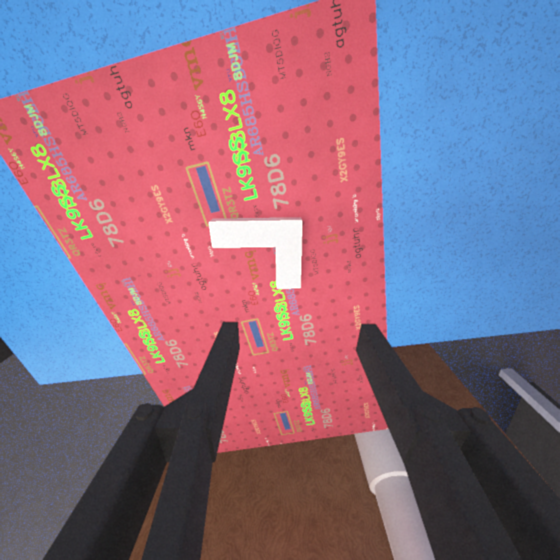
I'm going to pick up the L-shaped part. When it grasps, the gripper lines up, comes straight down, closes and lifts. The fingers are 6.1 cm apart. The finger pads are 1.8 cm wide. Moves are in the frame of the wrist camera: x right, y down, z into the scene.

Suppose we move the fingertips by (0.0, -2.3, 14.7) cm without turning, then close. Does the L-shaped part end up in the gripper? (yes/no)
yes
